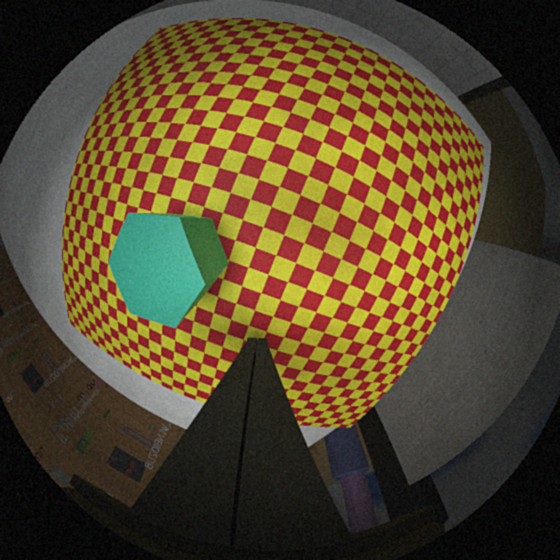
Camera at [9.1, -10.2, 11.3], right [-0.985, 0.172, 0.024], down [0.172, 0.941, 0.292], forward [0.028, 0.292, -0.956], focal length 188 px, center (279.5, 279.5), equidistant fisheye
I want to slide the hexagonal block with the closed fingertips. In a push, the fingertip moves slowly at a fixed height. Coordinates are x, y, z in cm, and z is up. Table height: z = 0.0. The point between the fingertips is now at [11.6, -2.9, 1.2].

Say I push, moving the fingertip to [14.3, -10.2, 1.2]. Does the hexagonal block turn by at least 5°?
Yes

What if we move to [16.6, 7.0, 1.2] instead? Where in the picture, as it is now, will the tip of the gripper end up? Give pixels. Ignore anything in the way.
[234, 422]

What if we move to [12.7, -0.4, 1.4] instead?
[250, 375]
